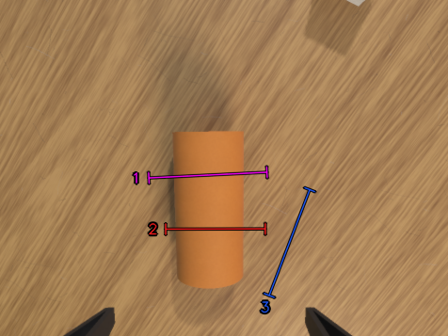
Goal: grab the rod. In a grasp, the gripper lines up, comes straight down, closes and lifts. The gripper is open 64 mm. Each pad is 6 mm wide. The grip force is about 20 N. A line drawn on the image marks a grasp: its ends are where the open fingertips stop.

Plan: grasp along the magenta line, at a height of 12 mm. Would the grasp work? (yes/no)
yes
